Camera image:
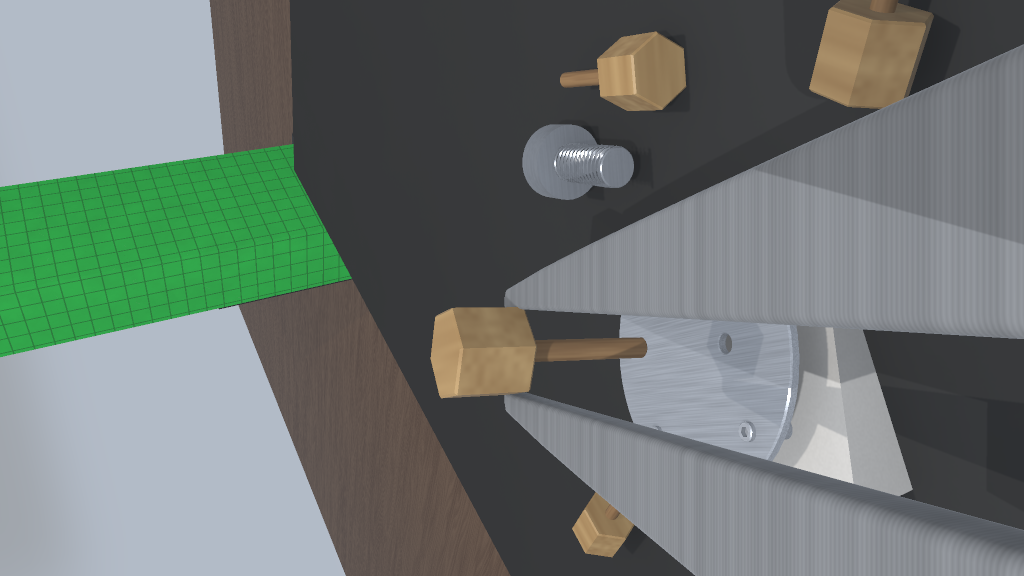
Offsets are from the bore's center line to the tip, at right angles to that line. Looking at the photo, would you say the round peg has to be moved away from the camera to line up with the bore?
Yes
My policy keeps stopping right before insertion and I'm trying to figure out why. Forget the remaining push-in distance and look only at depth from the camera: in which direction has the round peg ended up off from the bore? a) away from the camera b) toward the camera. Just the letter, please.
b
